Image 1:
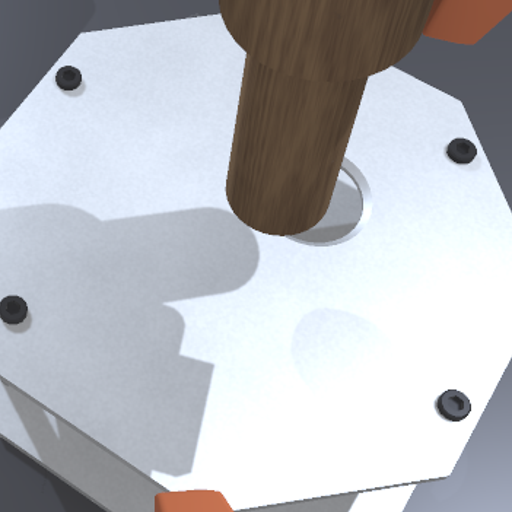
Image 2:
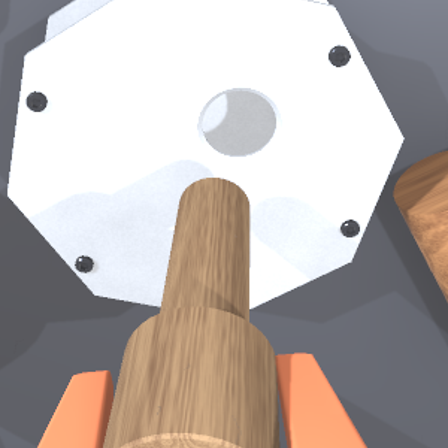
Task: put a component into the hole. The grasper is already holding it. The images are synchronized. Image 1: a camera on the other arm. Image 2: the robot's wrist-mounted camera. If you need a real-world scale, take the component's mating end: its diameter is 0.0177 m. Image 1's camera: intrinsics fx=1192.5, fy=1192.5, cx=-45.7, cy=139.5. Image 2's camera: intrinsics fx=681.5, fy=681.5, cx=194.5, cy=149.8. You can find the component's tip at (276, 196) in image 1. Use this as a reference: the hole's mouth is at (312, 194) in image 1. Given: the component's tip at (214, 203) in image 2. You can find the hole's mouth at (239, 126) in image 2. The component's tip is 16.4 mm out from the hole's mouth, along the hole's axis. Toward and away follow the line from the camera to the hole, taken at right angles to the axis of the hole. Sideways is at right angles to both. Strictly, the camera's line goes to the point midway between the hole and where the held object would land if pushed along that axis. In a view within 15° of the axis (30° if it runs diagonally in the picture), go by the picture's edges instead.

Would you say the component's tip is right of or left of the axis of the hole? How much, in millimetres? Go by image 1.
Left, 5.6 mm

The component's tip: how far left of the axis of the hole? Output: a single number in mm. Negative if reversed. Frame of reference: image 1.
+5.6
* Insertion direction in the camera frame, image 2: [-0.01, -0.47, 0.88]

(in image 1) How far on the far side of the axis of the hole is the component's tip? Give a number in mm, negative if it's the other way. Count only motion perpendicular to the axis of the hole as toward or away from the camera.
-13.9

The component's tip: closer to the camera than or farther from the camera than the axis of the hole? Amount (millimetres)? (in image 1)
Closer, 13.9 mm
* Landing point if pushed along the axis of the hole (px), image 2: (212, 171)
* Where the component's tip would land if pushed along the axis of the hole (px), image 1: (258, 239)

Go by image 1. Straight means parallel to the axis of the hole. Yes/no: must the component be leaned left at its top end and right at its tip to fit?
no

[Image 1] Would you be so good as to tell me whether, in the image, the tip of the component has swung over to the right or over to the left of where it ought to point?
It has swung 5° over to the right.
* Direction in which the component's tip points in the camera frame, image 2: [0.08, -0.48, 0.88]
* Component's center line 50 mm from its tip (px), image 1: (317, 16)
